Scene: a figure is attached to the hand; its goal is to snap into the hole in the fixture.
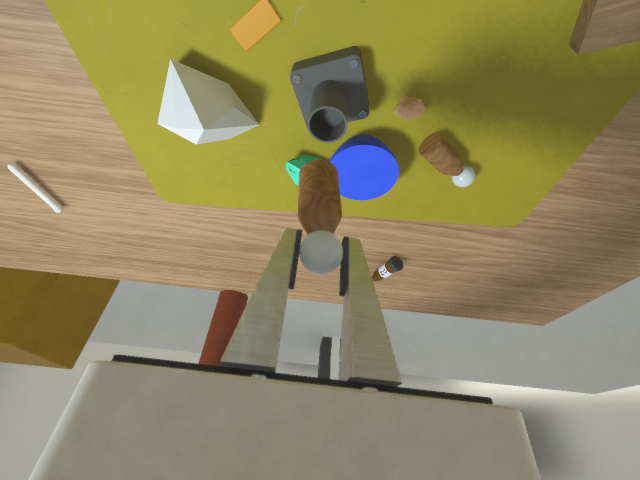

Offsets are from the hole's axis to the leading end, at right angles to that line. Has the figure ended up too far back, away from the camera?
No
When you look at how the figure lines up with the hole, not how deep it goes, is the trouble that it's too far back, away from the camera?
No
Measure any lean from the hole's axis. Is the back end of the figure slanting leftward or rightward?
It slants rightward.
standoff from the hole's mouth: 58 mm
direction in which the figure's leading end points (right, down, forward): [-0.02, -0.79, 0.61]
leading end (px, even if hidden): [318, 175]
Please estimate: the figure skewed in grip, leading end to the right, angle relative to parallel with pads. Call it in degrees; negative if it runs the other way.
-6
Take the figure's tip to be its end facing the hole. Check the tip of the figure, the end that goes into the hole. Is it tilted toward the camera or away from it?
Away from it
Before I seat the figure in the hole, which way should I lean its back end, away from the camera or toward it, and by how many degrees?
Away from the camera, by 2 degrees.
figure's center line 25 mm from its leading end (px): [319, 205]
